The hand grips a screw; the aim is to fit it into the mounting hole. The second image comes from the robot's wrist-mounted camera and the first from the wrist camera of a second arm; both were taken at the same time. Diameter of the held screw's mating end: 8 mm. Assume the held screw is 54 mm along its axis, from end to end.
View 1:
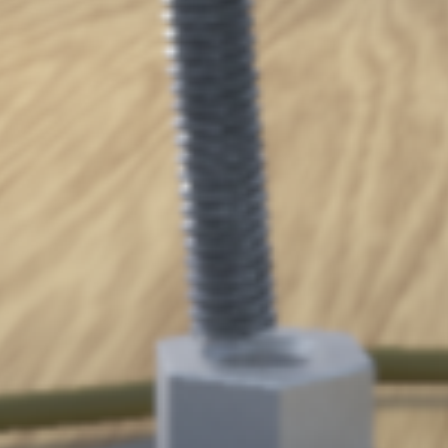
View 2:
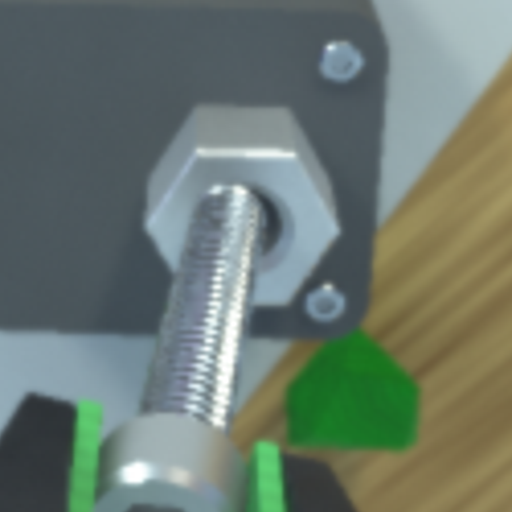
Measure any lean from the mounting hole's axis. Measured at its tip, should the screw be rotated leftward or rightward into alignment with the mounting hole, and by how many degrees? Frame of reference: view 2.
Leftward, 7°
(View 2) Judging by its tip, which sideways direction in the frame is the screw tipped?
Right
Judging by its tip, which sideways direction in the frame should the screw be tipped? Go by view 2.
Left
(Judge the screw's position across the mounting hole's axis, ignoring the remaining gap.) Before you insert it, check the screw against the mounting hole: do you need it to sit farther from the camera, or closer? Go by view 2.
Farther
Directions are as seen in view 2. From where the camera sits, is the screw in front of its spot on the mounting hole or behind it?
in front
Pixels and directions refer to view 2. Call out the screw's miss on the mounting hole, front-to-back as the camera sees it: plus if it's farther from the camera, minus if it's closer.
-2.3 mm
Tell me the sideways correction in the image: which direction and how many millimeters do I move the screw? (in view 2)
Right, 1.4 mm
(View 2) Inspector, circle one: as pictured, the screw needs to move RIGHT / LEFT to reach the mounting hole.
Right
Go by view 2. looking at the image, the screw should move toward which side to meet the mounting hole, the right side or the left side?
the right side
